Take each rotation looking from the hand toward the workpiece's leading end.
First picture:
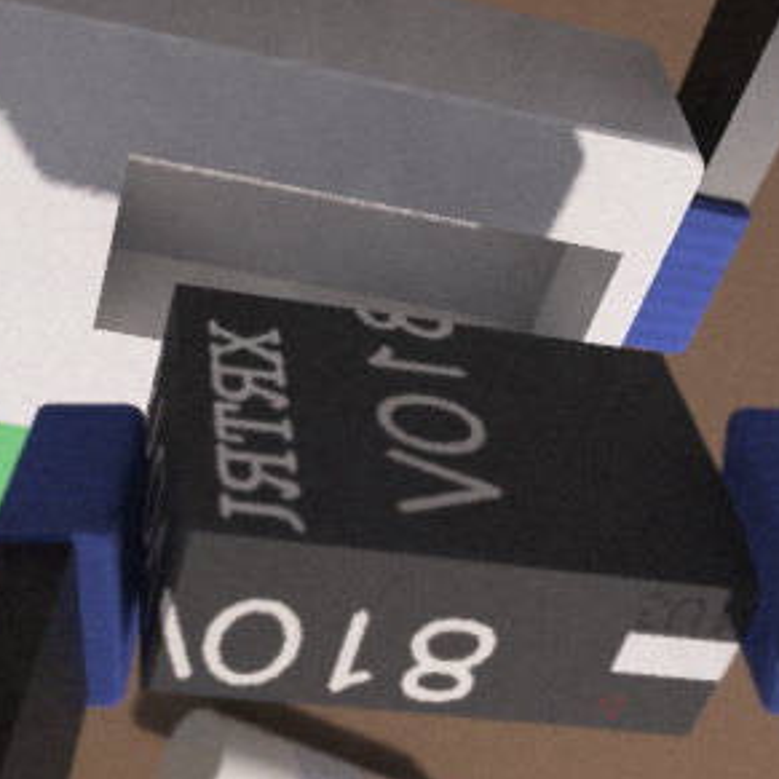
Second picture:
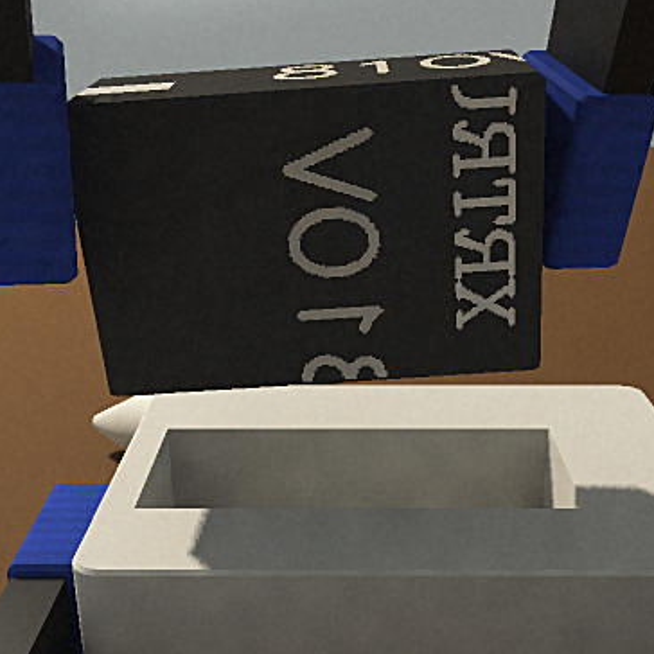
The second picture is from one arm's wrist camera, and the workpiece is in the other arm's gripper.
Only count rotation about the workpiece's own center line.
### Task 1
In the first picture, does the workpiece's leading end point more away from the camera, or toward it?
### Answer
away
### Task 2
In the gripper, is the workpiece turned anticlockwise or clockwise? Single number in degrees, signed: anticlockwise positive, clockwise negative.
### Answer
-14
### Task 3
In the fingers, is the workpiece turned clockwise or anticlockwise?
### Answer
clockwise
